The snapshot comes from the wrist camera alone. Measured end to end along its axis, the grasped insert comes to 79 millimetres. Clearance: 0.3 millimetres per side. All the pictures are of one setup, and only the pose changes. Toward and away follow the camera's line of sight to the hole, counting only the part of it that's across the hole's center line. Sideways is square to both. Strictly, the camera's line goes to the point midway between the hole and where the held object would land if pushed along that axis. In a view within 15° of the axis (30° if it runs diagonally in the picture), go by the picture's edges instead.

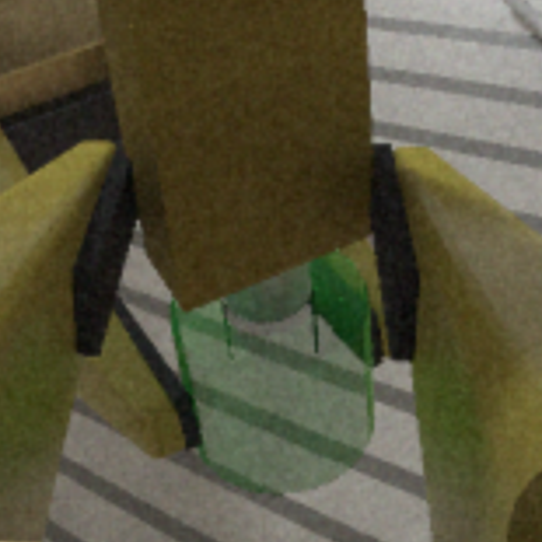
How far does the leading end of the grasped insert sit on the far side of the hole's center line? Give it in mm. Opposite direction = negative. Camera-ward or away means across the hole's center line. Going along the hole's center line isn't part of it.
0.2
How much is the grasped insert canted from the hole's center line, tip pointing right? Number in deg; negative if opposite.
0
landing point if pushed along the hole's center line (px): (268, 300)

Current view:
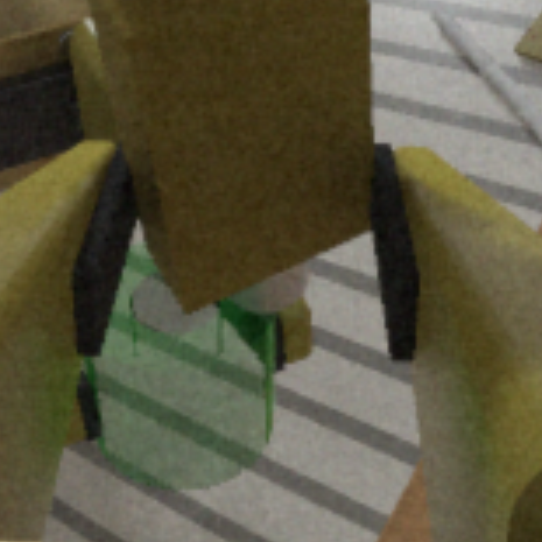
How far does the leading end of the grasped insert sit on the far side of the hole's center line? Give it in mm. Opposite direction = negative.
0.4
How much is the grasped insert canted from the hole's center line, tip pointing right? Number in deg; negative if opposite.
5
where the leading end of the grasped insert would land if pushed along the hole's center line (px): (265, 296)

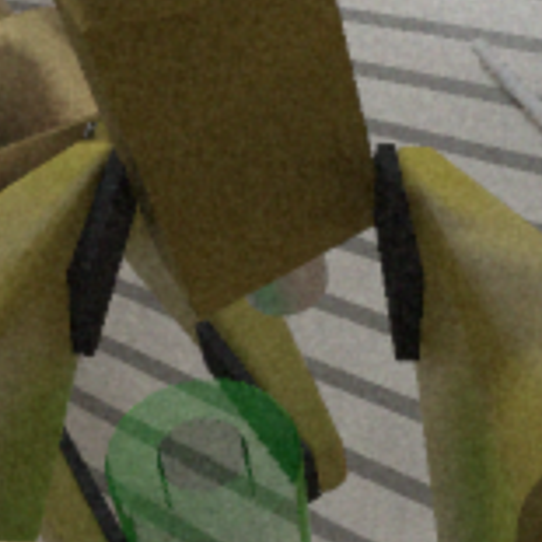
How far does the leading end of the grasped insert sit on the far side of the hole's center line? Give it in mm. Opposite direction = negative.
13.2
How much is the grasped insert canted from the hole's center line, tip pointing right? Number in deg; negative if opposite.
8
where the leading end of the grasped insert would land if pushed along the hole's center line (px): (295, 360)

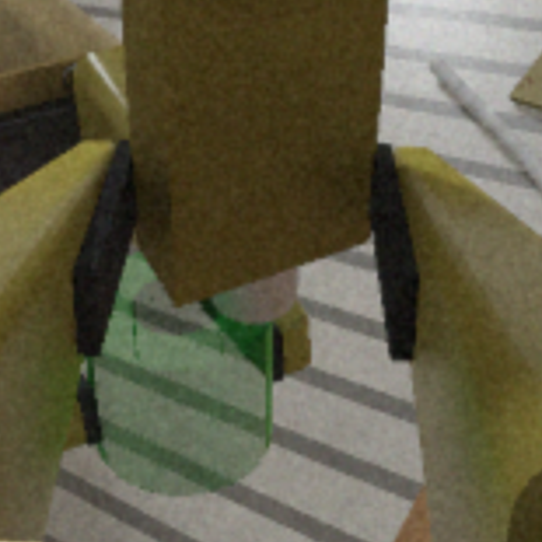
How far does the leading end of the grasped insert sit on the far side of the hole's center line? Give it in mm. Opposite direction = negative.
-4.4
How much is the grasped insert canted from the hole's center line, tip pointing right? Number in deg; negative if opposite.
0
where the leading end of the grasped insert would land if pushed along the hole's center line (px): (253, 325)

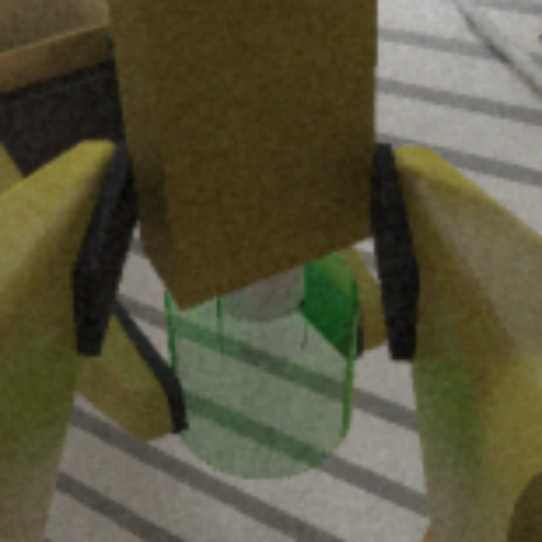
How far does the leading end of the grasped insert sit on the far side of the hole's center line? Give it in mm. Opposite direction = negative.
-4.2
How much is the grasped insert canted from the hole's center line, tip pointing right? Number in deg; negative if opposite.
2
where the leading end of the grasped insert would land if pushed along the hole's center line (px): (261, 315)

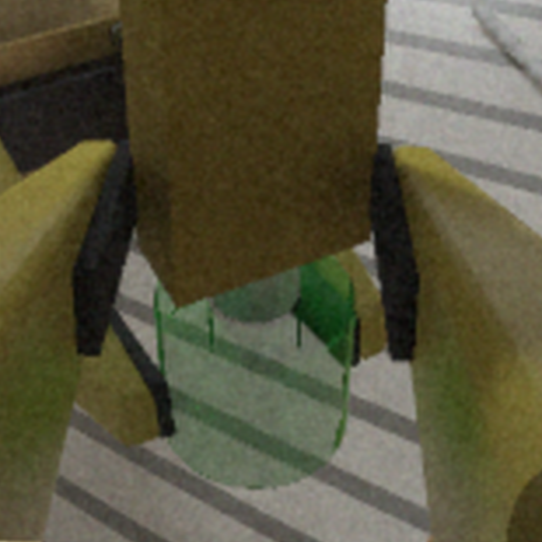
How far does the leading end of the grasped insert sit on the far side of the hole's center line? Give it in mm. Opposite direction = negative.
0.0
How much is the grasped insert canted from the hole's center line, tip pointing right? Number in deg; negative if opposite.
0
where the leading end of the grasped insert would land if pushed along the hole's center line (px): (254, 295)

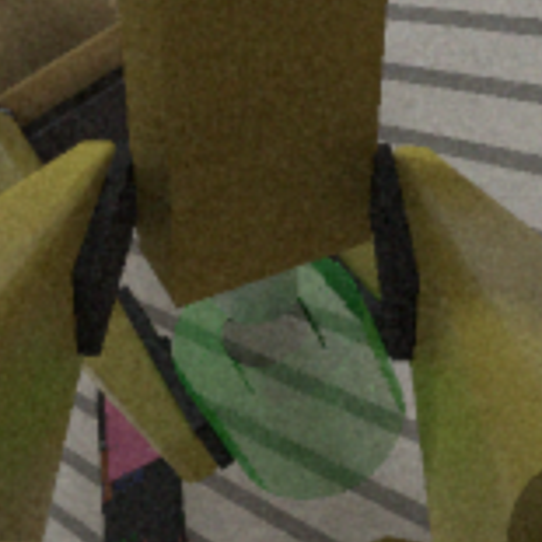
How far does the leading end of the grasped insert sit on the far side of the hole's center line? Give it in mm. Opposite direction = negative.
2.4
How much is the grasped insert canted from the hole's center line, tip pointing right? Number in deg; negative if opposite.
-20
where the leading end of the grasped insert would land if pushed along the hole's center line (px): (264, 311)

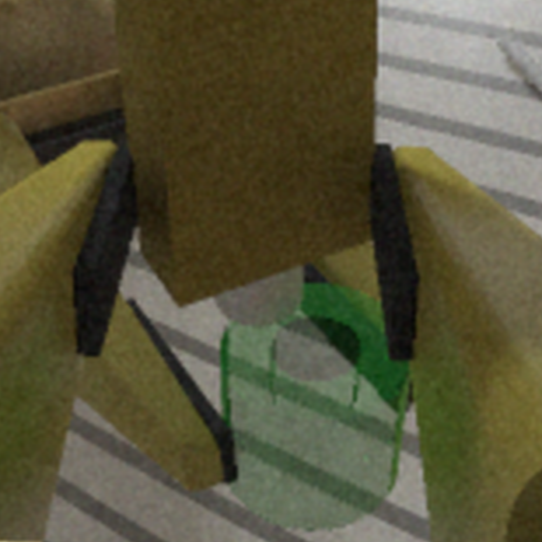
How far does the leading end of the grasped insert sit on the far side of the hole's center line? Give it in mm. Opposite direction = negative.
-1.4
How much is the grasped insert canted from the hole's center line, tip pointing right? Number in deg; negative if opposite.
2
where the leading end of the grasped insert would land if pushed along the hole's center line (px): (258, 355)
